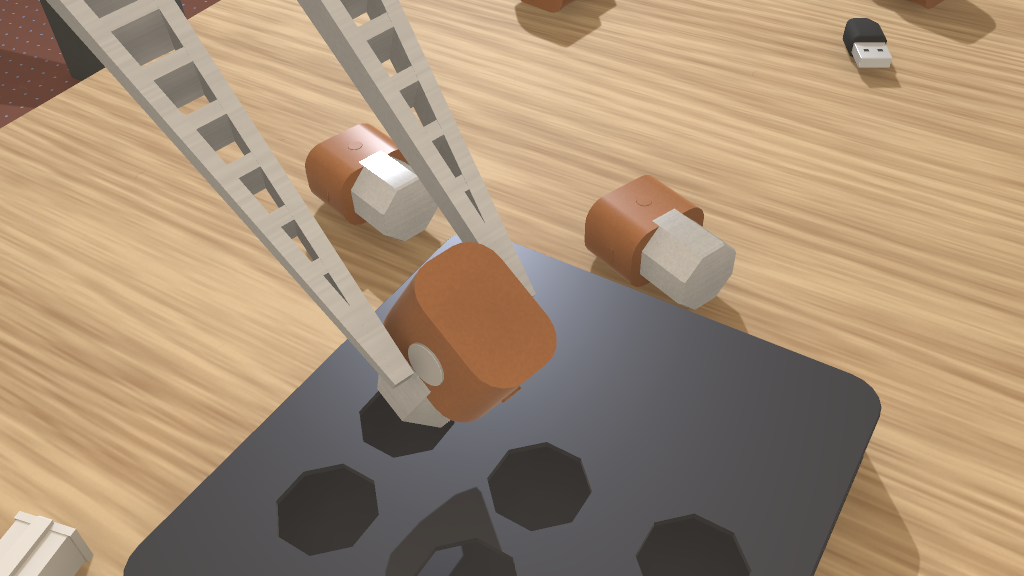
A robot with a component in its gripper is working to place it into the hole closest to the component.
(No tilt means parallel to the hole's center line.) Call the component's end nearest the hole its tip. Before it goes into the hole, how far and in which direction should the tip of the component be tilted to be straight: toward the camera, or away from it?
23.4° toward the camera
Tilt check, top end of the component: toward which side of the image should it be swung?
Left
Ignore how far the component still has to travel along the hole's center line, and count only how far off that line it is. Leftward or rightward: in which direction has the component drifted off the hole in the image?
Rightward
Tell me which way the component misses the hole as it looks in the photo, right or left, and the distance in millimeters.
Right, 5.3 millimeters
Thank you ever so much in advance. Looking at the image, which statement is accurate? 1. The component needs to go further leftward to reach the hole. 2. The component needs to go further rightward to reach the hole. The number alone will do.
1
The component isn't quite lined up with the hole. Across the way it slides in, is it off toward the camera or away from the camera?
toward
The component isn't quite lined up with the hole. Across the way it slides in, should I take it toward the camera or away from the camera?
away
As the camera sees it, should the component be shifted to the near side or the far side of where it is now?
the far side
